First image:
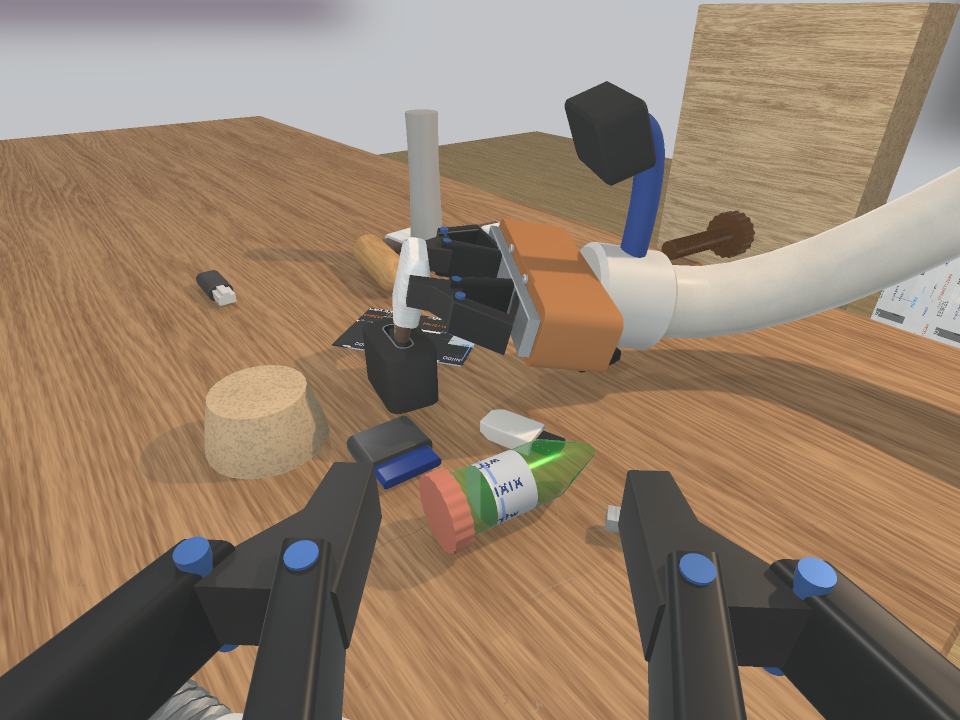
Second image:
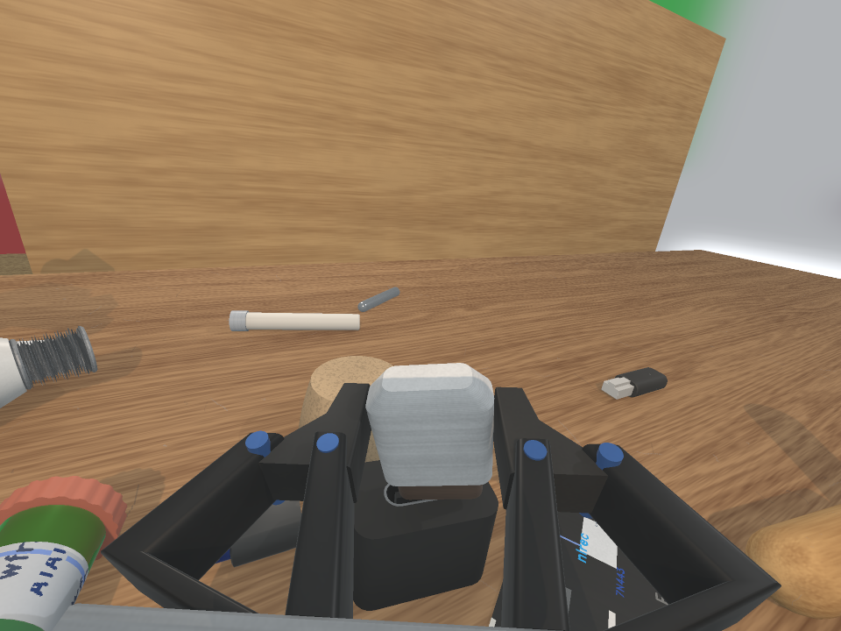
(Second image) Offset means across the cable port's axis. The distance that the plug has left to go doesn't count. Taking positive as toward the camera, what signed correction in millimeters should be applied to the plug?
-1.6 mm
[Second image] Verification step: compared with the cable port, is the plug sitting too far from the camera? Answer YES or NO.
NO
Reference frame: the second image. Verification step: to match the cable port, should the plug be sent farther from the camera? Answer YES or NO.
YES
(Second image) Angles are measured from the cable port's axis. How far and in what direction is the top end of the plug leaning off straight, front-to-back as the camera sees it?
14° toward the camera
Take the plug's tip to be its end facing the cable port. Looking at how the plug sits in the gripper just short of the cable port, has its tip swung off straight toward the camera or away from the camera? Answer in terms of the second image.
Its tip has swung 14° away from the camera.
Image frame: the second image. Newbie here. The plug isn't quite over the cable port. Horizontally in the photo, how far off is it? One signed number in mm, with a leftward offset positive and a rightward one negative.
-4.0 mm
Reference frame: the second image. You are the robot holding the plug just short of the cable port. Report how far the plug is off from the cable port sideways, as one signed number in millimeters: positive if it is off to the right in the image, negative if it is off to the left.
+4.0 mm
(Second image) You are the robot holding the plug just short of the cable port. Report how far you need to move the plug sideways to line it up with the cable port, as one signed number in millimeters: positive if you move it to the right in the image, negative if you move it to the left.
-4.0 mm
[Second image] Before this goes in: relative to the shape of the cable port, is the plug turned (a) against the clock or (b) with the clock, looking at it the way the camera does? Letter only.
b
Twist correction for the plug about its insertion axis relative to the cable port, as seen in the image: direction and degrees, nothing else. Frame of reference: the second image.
counterclockwise 18°
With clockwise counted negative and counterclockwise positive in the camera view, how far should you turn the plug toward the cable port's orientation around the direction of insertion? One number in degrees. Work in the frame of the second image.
+18°
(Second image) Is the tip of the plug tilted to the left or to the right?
The tip is tilted to the right.
